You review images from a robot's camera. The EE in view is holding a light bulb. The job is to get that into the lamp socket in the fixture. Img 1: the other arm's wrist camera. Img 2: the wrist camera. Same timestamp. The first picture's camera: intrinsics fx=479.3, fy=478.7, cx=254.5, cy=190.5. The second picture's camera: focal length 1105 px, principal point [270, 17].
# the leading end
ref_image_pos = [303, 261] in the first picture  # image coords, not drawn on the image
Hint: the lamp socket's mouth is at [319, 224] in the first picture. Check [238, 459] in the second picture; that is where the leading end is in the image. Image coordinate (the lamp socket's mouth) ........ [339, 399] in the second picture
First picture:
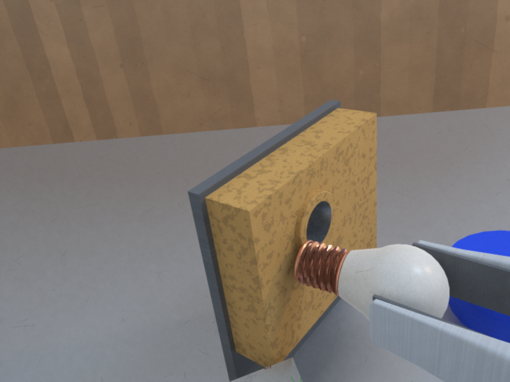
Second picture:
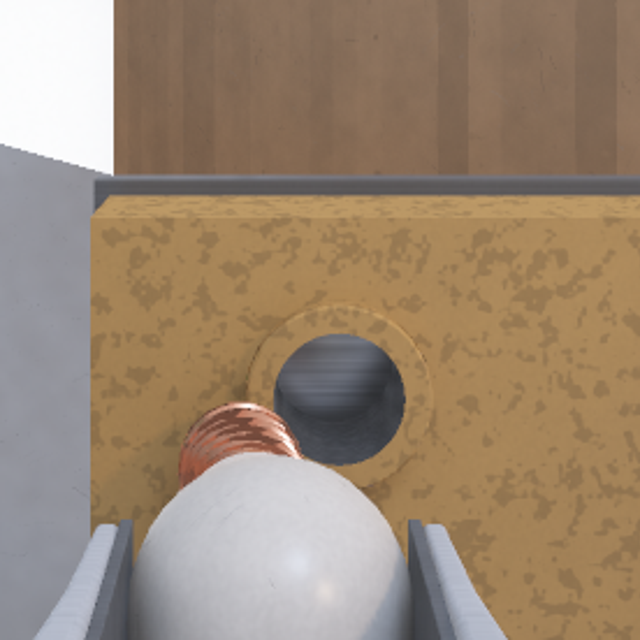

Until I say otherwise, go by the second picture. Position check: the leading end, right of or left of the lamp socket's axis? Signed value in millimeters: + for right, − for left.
-14
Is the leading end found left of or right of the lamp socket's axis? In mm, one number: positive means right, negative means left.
-14
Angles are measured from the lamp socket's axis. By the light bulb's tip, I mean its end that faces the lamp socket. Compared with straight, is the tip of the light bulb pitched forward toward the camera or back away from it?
The tip is pitched forward toward the camera.
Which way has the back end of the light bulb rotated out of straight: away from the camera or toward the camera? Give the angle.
Away from the camera, 3°
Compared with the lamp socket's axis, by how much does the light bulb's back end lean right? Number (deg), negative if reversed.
7
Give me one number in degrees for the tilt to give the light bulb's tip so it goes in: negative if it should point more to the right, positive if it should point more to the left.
-7°
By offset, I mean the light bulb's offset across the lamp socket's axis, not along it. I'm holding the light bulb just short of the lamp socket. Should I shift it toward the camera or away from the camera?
I should shift it toward the camera.
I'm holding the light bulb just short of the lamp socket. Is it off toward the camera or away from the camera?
It's off away from the camera.
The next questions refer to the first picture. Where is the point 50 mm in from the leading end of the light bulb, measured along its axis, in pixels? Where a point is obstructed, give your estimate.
[445, 302]
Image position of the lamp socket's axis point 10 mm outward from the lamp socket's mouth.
[342, 231]
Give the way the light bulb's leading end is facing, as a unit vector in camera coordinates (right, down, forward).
[-0.85, -0.19, 0.48]
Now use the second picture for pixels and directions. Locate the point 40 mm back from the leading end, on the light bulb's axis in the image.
[275, 632]
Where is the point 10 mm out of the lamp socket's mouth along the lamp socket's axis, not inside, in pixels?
[344, 426]
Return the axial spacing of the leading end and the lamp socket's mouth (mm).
1 mm
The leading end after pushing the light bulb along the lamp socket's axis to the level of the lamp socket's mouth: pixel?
[238, 456]
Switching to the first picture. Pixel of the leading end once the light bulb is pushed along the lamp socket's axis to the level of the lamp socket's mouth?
[301, 260]
